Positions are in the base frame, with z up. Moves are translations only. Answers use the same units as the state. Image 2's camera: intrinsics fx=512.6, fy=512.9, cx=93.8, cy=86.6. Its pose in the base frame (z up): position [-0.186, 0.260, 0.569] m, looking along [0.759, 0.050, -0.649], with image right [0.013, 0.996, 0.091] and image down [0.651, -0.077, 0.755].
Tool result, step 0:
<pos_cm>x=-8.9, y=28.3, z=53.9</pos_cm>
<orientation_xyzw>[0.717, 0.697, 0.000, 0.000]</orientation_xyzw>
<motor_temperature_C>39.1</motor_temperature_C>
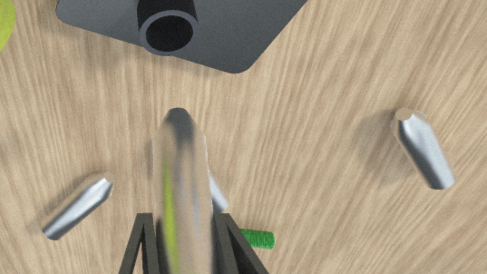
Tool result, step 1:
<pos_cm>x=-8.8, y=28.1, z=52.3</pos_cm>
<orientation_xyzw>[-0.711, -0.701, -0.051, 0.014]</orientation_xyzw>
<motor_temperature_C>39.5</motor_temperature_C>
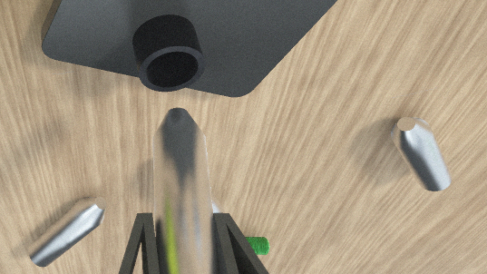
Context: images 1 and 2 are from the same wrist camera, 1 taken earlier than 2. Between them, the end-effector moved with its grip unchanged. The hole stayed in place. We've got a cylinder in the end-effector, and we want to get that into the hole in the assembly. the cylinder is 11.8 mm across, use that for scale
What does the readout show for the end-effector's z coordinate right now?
52.3 cm
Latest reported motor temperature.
39.5 C
